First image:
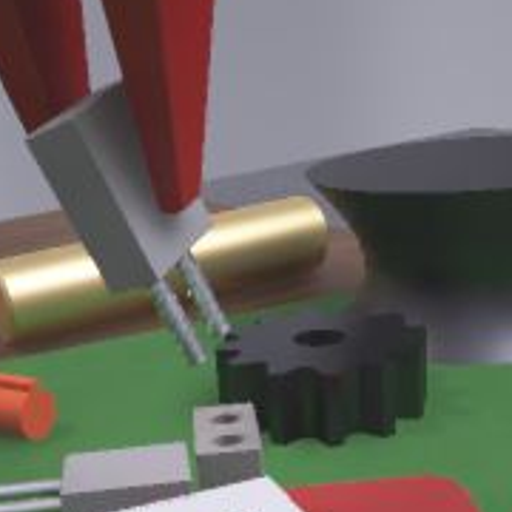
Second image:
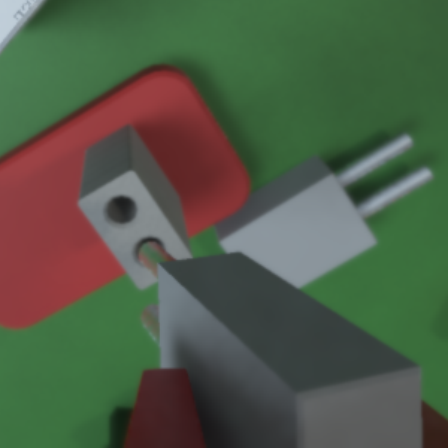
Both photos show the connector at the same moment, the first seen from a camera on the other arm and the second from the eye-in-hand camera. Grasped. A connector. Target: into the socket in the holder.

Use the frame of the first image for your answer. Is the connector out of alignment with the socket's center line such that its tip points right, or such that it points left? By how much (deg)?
Right, 21.0 degrees
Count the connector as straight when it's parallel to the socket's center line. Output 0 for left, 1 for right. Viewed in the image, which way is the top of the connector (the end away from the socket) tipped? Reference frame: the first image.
0
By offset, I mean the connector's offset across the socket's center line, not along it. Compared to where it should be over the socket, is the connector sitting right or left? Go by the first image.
left
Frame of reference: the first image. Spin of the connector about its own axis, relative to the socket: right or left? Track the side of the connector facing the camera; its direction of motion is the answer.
Left
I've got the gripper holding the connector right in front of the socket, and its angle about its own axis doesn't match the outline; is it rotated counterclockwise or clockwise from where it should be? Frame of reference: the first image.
It's rotated 32.5° clockwise from where it should be.
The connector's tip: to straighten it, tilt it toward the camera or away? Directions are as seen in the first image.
Toward, by 3.2°.
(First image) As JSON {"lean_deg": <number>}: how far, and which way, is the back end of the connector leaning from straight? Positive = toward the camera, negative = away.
{"lean_deg": 3.2}
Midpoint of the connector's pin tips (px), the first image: [209, 346]
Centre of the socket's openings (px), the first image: [225, 427]
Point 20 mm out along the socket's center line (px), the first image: [214, 303]
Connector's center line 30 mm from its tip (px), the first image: [114, 166]
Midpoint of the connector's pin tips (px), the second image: [151, 285]
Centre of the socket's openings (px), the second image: [136, 232]
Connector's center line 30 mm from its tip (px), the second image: [282, 427]
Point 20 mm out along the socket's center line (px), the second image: [141, 321]
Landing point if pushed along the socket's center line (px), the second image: [146, 231]
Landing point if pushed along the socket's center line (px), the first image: [217, 426]
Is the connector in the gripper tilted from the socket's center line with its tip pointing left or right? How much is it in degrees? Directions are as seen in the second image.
Left, 17.2 degrees
